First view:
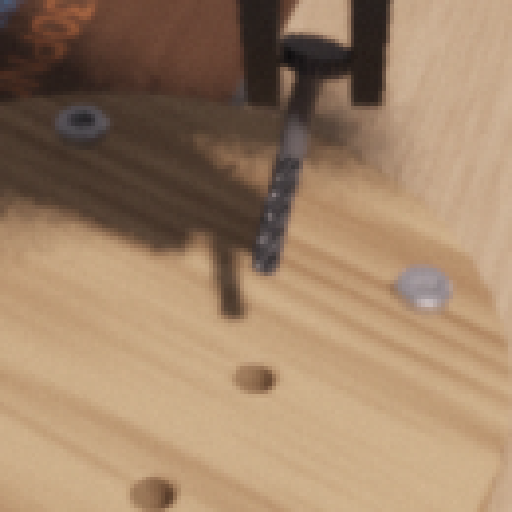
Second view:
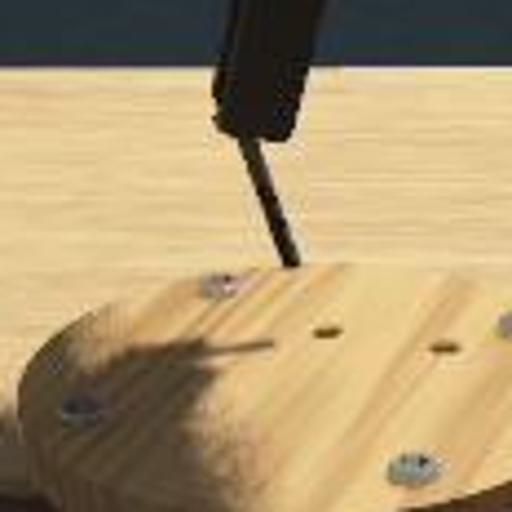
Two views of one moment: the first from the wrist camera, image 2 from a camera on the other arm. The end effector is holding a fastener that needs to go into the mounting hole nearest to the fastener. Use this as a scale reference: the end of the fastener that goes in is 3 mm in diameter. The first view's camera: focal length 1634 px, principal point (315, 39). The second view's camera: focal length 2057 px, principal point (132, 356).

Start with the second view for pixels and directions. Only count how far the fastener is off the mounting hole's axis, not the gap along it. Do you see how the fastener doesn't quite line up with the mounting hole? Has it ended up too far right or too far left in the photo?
It's ended up too far left.

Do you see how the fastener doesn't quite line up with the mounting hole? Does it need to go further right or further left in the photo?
It needs to go further right.

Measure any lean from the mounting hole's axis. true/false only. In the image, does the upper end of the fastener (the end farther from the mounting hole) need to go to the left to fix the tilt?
false

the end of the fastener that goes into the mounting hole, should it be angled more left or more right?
left

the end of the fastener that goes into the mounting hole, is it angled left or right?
right

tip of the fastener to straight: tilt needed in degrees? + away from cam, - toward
+5°

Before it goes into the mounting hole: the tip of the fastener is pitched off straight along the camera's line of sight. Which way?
Toward the lens

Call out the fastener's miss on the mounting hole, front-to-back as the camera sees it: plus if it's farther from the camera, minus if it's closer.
-0.7 mm
